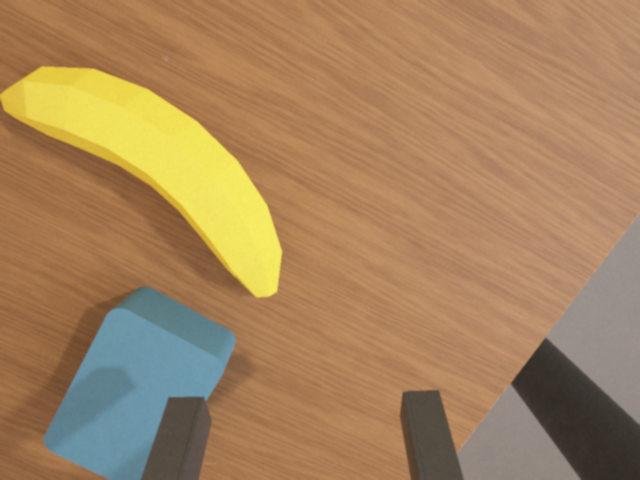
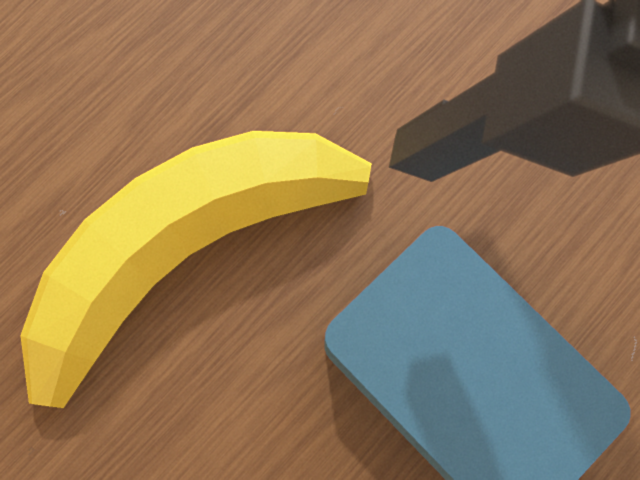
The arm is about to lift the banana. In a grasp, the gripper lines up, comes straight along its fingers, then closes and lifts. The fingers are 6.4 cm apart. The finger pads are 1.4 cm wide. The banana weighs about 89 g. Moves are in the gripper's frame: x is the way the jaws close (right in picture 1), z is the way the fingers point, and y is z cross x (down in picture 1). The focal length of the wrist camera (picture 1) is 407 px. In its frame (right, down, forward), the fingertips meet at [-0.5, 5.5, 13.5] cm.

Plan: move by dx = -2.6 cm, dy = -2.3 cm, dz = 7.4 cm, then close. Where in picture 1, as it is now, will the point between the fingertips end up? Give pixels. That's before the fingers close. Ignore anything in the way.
[247, 227]

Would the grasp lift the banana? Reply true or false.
false

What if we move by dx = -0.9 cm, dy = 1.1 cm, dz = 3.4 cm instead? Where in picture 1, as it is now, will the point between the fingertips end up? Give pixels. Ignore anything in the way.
[286, 346]

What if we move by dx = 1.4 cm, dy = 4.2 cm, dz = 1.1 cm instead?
[345, 439]

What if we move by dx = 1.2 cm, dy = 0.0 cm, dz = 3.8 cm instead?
[335, 321]
